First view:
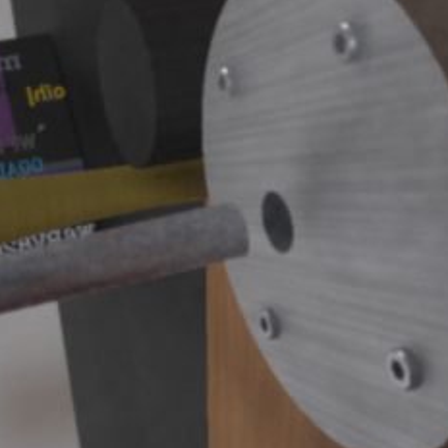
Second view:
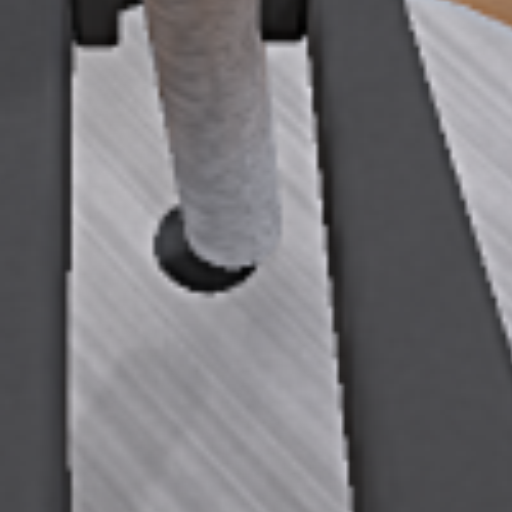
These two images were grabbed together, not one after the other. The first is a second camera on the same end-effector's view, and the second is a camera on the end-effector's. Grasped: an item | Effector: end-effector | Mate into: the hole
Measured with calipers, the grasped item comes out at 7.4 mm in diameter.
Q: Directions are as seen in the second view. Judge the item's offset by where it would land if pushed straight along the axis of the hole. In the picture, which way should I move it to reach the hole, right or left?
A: left

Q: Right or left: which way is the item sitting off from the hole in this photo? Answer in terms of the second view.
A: right

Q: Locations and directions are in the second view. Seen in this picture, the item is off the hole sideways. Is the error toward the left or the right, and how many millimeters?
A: Toward the right, 2.0 mm

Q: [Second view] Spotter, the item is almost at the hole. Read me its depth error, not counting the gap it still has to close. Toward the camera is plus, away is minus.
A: +1.8 mm

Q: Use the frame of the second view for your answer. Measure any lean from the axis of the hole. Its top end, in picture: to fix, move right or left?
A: right

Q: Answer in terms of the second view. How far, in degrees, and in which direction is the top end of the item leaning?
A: 3° to the left

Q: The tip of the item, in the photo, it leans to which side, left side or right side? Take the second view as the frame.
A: right
